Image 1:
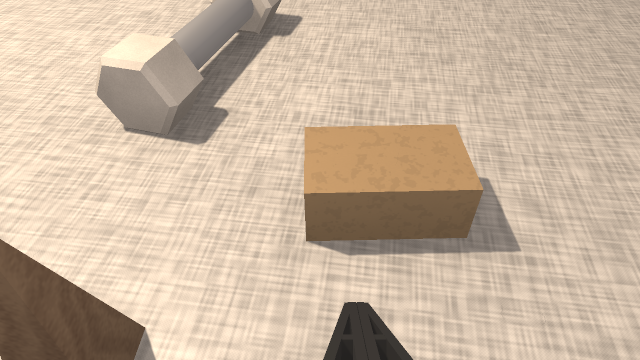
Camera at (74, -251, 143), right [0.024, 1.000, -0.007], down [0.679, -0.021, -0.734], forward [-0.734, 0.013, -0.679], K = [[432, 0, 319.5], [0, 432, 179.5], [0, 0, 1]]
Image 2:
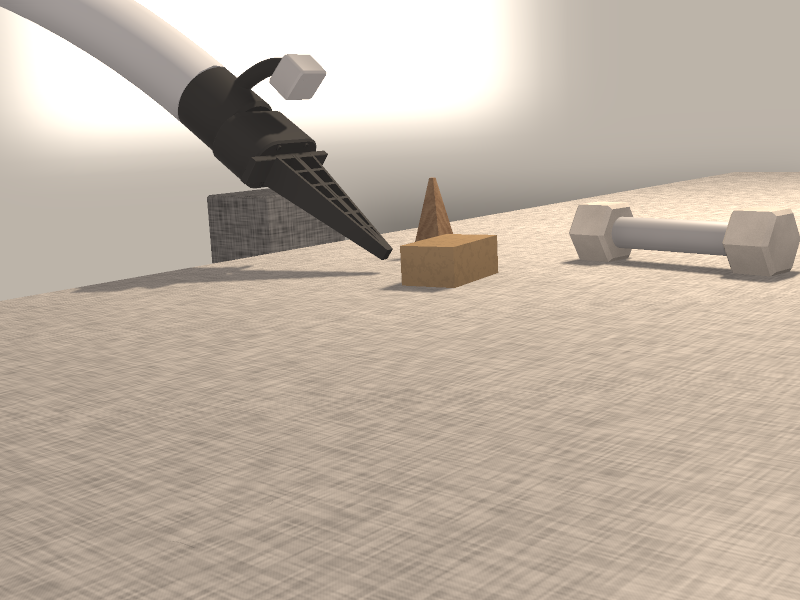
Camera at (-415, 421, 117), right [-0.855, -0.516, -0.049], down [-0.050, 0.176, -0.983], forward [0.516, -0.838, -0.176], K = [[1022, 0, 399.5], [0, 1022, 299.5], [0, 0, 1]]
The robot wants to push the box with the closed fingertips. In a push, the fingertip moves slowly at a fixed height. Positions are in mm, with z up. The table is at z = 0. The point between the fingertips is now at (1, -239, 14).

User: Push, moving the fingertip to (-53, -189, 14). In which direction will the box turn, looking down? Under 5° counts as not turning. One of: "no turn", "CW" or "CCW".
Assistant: CCW
